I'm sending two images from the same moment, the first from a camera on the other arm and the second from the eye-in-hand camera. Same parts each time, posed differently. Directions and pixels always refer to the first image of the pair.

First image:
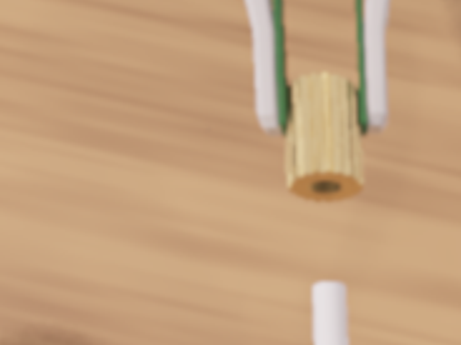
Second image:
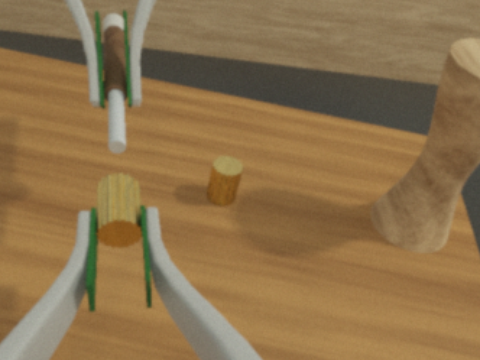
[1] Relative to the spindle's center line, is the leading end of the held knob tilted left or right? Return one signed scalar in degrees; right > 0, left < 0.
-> 0

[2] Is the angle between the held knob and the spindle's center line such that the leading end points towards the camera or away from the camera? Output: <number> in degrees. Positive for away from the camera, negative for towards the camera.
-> 0
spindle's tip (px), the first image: (329, 287)
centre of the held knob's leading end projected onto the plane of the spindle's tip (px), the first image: (329, 287)

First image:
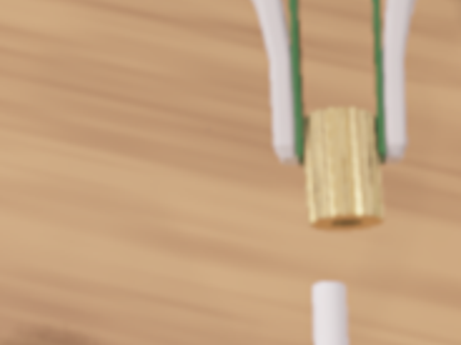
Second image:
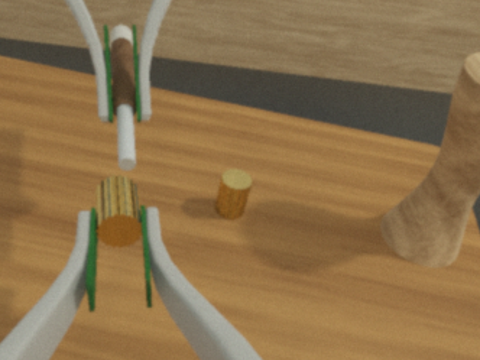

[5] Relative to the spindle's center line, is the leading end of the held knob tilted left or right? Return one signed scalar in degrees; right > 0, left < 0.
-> 2

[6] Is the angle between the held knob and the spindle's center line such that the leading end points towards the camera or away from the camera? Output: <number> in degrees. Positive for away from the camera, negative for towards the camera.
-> 9
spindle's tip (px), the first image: (329, 287)
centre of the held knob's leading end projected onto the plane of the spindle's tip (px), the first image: (349, 287)

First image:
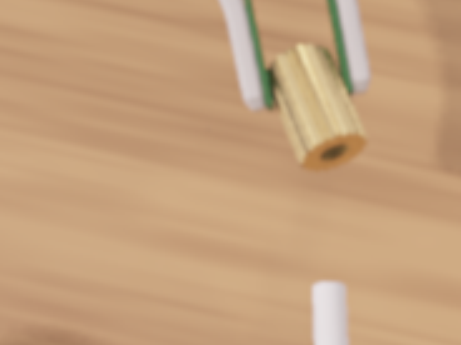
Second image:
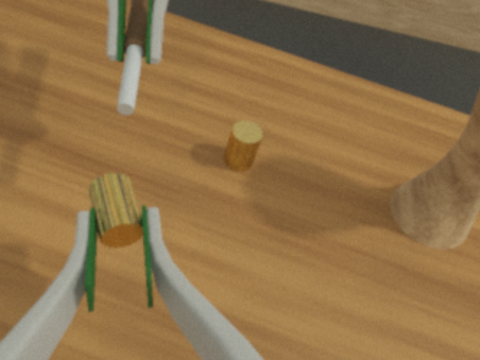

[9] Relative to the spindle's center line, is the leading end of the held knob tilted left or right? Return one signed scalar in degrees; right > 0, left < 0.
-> 20

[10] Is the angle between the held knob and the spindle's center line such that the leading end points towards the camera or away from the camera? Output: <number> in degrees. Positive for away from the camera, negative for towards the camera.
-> 1
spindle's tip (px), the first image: (329, 287)
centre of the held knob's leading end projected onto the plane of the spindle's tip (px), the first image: (340, 295)

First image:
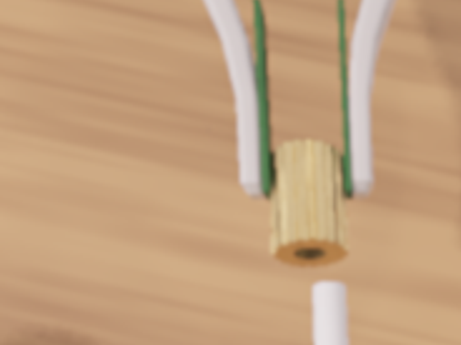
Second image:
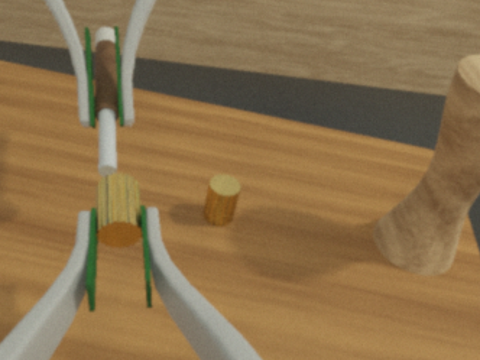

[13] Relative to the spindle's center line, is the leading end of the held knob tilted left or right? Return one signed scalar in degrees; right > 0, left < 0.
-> 0

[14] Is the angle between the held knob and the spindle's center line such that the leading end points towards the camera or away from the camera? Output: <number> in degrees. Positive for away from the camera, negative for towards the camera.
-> -2
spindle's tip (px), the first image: (329, 287)
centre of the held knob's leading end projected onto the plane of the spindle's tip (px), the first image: (311, 288)
